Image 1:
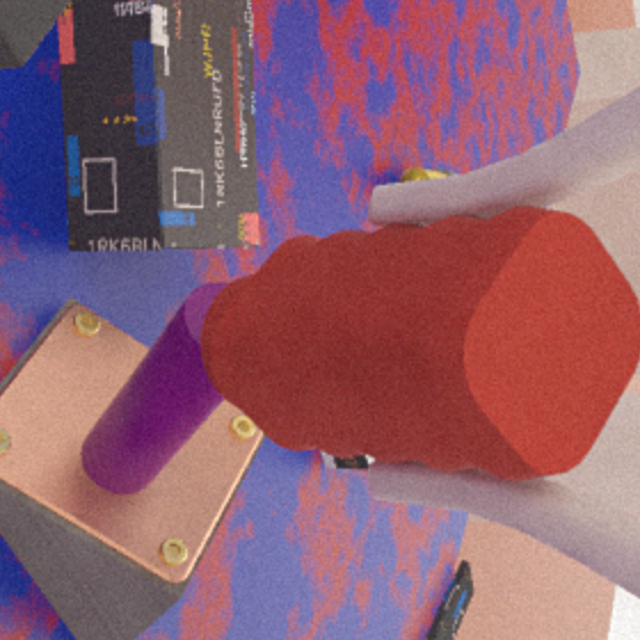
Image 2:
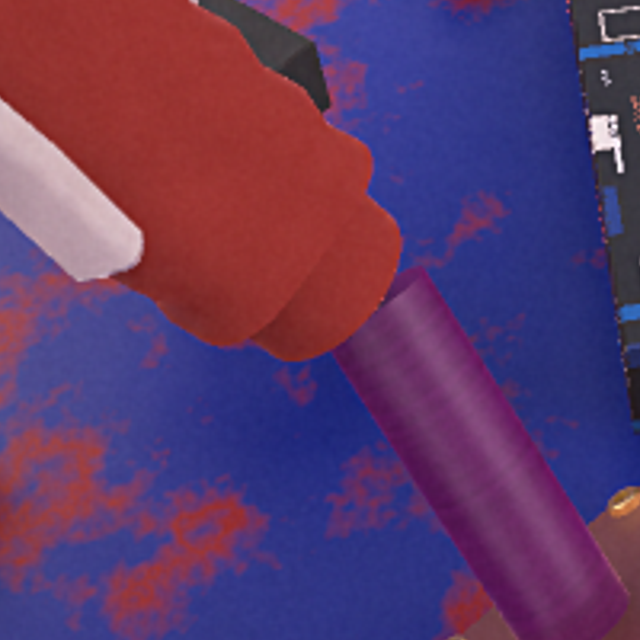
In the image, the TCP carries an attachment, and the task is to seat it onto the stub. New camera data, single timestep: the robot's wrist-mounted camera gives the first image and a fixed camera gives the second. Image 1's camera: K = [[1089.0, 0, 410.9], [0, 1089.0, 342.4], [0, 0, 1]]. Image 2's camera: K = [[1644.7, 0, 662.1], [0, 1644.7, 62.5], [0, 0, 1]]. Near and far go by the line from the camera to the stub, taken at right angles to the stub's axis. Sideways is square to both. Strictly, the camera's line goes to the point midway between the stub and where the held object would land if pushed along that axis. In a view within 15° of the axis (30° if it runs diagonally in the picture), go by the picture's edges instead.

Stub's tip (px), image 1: (229, 321)
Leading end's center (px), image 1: (261, 343)
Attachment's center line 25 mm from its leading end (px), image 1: (346, 343)
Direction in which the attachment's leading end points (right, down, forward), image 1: [-0.64, 0.00, 0.77]
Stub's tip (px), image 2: (371, 300)
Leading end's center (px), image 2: (331, 283)
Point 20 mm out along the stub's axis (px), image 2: (296, 181)
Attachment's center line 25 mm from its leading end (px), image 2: (204, 181)
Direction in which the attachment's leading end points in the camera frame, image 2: [0.52, 0.60, 0.60]
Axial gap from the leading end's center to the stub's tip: 6.3 mm
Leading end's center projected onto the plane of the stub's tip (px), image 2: (355, 322)
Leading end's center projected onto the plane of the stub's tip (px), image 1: (246, 360)
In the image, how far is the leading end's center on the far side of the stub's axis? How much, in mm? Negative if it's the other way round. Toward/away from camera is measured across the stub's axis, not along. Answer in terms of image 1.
-4.5
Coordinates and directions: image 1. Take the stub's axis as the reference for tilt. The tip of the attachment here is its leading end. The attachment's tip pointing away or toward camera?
away
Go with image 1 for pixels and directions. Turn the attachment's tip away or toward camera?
toward
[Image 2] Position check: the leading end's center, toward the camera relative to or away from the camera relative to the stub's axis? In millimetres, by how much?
Toward, 7.4 mm
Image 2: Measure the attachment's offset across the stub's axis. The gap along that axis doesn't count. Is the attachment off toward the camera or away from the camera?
toward the camera
